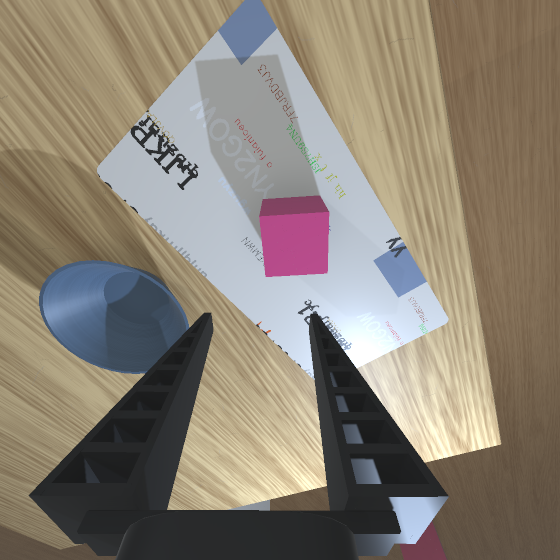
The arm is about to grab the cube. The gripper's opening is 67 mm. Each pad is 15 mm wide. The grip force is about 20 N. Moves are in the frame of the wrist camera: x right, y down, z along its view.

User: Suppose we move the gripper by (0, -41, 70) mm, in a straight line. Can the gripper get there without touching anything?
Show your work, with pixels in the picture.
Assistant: Path of the gripper's tip: (261, 322) to (265, 267)
Height above the table: 131 mm to 50 mm
After 74 mm, a finger hits the cube at (307, 264).
Answer: No.

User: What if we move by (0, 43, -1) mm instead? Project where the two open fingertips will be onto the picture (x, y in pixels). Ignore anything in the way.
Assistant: (212, 383) and (309, 384)

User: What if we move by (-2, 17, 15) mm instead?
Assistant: (215, 341) and (304, 342)

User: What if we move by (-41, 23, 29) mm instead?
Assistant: (170, 345) and (254, 346)

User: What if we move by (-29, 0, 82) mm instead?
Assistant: (203, 308) and (271, 309)

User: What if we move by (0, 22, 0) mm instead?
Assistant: (212, 352) and (309, 353)

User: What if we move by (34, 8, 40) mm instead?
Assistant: (265, 324) and (344, 325)

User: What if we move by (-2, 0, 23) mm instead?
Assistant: (216, 316) and (303, 317)
